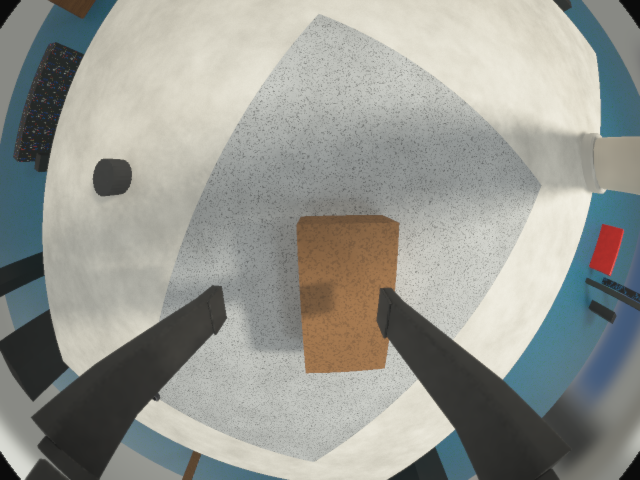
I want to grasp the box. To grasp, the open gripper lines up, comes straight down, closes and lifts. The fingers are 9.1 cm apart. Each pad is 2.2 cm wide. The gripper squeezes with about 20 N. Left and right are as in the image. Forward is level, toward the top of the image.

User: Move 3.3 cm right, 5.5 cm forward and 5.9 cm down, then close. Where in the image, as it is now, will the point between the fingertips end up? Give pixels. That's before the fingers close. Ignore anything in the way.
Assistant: (347, 201)

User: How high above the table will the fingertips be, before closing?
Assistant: 0.7 cm

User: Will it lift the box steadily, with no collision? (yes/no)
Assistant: no
